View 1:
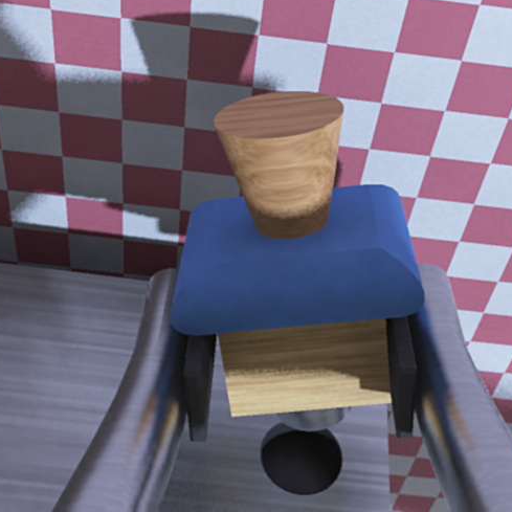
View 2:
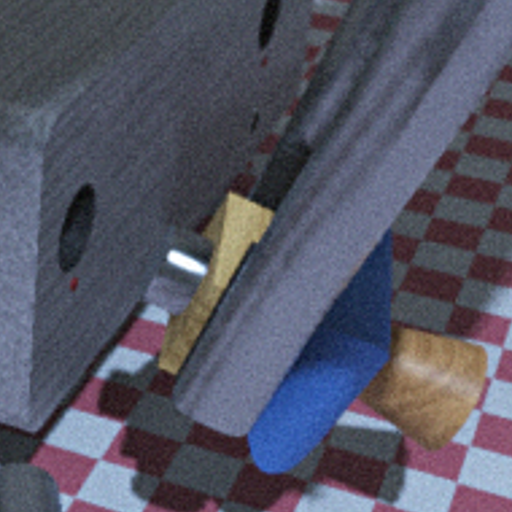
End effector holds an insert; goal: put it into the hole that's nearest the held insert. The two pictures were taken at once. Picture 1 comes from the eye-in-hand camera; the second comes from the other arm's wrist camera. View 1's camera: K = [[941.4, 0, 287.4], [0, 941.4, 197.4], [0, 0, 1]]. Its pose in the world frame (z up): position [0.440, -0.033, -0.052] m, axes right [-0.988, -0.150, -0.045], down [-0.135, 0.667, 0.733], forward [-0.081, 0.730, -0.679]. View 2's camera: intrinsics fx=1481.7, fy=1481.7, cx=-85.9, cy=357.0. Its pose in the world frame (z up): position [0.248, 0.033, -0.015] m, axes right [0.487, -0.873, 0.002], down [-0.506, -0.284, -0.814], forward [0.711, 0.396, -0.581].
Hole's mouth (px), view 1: (301, 455)
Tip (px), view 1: (313, 406)
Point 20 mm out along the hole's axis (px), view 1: (323, 389)
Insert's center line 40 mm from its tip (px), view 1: (284, 162)
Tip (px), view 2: (156, 260)
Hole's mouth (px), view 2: (77, 228)
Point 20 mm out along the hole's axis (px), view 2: (210, 264)
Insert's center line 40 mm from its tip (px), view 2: (409, 378)
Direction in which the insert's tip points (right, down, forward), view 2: [-0.91, -0.41, -0.04]
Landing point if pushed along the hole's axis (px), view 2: (76, 239)
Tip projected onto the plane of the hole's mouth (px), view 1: (301, 445)

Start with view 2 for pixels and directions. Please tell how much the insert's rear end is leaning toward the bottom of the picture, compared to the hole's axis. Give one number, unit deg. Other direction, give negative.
10

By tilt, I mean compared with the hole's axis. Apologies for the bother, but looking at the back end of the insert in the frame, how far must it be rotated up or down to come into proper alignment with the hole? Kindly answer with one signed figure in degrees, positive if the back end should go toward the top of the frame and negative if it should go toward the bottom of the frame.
+10°

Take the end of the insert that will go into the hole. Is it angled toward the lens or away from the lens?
Toward the lens

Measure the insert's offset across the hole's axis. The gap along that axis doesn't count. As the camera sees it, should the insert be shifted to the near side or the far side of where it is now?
the near side

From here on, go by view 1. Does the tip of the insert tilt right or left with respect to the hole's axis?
Right
